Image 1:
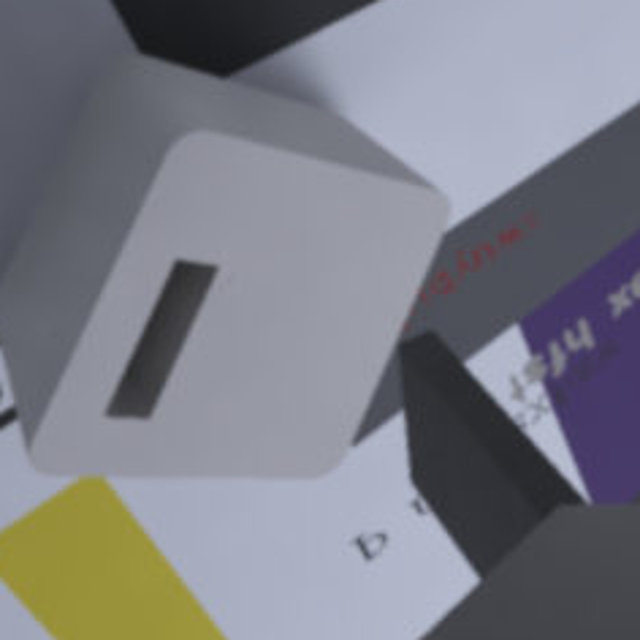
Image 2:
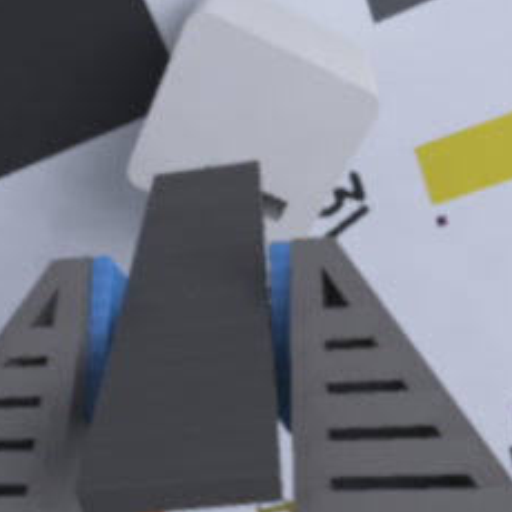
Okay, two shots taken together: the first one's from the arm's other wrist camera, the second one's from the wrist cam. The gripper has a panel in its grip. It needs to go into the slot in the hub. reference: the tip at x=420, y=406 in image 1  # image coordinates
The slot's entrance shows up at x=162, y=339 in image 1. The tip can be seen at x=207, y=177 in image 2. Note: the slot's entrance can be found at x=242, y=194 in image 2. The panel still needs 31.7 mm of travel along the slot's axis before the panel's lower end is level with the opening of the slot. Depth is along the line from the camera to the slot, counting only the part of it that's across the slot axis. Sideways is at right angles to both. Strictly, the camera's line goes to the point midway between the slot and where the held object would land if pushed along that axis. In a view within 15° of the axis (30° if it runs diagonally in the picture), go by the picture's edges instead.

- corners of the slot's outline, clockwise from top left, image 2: x=207, y=165, x=288, y=202, x=277, y=222, x=197, y=185
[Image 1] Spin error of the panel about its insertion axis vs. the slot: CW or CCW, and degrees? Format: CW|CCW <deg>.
CCW 33
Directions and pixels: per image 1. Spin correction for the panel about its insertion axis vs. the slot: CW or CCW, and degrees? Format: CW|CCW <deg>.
CW 33
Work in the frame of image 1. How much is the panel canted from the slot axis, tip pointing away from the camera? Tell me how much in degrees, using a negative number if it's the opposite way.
-5
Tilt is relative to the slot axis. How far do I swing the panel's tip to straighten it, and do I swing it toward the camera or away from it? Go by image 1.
5°, away from the camera
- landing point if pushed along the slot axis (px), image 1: x=307, y=274
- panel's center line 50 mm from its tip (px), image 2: x=193, y=340
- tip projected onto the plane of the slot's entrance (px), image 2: x=225, y=116
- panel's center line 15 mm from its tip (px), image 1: x=497, y=503
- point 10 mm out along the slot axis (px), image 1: x=185, y=383
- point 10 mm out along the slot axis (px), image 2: x=239, y=214
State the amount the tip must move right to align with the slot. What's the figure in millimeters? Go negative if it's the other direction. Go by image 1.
-16.5
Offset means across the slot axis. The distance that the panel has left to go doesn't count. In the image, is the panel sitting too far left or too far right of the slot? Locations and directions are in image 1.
Right
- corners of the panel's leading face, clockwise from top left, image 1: x=396, y=343, x=431, y=327, x=441, y=463, x=409, y=480
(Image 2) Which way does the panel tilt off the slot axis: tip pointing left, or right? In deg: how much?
left, 4°
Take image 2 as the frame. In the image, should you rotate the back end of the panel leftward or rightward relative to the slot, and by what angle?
Leftward, 4°
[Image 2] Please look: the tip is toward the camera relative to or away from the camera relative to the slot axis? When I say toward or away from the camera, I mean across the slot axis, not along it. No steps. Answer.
toward
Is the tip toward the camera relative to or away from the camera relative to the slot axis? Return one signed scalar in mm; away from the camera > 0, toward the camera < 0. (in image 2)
-15.4
